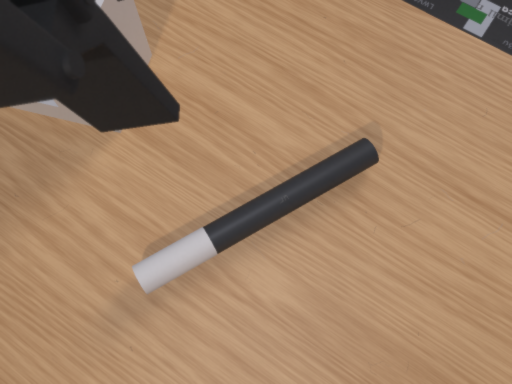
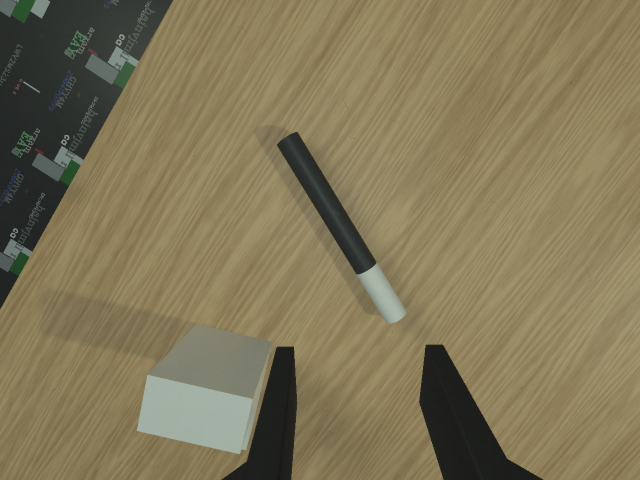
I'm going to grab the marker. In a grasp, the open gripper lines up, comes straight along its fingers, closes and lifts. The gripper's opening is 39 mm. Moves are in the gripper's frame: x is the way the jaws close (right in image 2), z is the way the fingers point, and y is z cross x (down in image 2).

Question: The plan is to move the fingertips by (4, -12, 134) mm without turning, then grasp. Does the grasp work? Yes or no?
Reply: No
